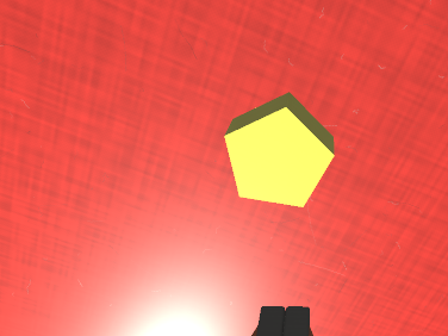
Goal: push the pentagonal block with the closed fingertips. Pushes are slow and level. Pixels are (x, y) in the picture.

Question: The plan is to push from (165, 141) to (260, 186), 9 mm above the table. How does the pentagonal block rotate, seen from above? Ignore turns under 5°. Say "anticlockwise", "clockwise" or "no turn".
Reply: anticlockwise
